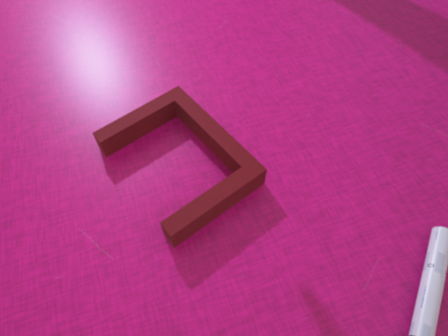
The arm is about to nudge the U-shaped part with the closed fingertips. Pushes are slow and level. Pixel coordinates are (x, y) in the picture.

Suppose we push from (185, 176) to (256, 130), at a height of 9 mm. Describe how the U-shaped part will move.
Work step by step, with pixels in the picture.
In the picture, it goes mostly right.
The center of mass is at (189, 149).
The push's line passes below the center of mass.
Pushing right, below the center of mass, turns it counterclockwise.
Answer: It slides, and turns counterclockwise by about 15° (seen from above).
